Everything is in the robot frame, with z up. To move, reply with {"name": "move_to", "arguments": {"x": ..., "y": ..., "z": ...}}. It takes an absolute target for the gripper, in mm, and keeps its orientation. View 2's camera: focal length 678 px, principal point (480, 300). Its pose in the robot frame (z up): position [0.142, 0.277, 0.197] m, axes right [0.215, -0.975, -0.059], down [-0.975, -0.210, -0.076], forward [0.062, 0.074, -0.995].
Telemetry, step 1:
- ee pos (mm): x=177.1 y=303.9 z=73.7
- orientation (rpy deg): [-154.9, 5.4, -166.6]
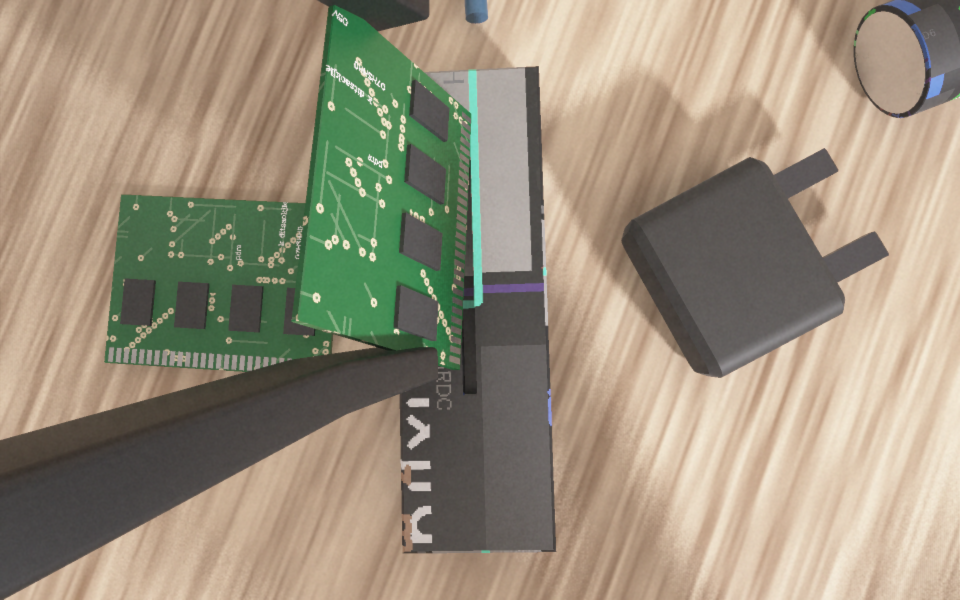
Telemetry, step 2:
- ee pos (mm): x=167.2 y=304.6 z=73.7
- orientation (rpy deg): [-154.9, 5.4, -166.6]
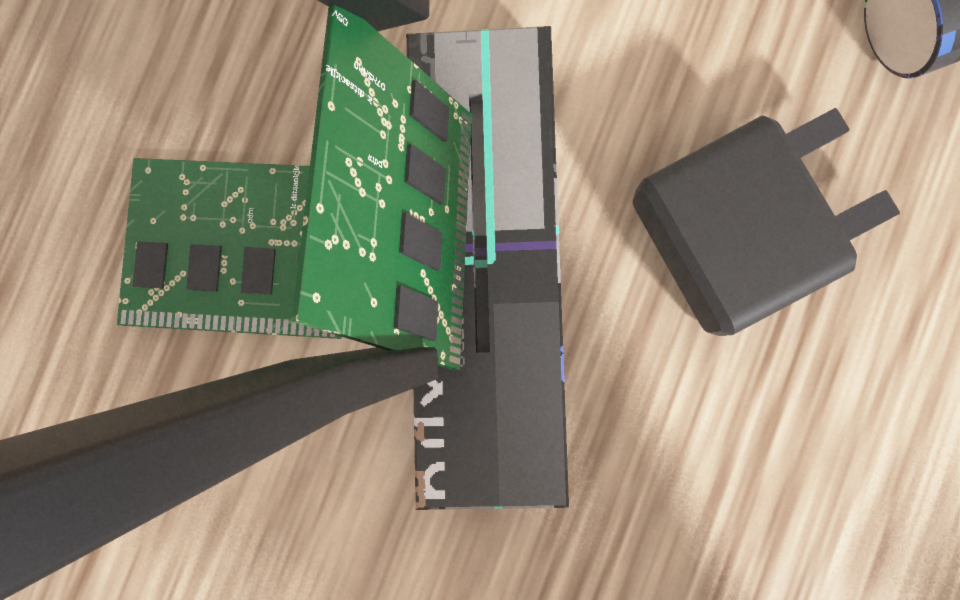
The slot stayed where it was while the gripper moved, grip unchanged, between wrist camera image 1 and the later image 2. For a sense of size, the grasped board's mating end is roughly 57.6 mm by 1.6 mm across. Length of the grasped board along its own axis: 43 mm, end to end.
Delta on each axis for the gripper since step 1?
x=-9.9 y=0.7 z=0.0
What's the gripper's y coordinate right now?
304.6
